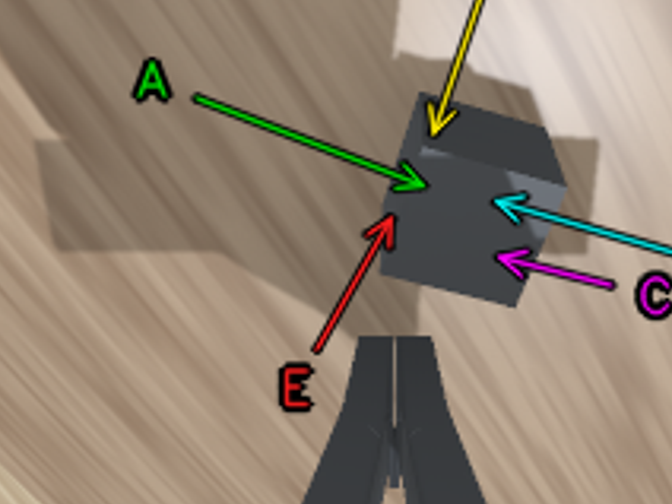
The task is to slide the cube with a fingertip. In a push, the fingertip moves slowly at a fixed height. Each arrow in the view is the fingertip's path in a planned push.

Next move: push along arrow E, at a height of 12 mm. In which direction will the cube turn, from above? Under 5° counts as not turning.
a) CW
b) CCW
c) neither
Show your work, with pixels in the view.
The push goes from (316, 349) to (390, 218).
In the view, it goes mostly up.
The center of mass is at (467, 197).
The push's line passes left of the center of mass.
Pushing up, left of the center of mass, turns it clockwise.
Answer: a
